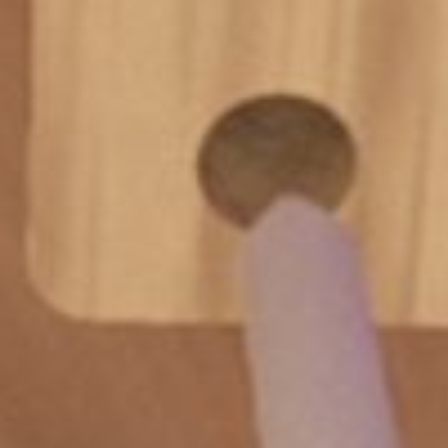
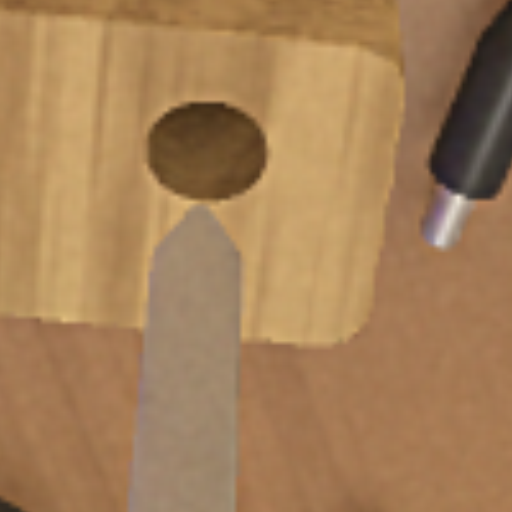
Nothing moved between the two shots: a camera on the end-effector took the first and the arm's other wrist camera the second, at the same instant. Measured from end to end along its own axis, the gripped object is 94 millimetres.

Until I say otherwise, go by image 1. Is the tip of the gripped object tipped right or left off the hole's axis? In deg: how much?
0°

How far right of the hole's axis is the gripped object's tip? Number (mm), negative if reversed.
0.4

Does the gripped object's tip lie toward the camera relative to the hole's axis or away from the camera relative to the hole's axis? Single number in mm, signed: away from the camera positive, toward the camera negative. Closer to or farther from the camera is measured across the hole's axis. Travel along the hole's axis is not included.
-0.9

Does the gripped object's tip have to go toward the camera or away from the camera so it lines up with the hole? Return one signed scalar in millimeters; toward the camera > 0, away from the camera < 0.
-0.9
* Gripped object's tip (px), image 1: (289, 206)
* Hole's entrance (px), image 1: (276, 164)
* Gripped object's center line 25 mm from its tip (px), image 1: (320, 396)
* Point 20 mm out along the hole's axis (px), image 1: (299, 304)
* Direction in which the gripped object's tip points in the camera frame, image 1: [0.00, -0.47, 0.88]
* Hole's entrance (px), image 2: (206, 152)
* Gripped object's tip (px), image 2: (200, 212)
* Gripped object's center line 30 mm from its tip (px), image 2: (185, 446)
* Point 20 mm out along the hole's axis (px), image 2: (198, 288)
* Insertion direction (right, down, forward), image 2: [0.04, -0.43, 0.90]
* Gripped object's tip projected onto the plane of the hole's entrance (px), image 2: (203, 160)
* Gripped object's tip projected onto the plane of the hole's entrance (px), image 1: (280, 153)
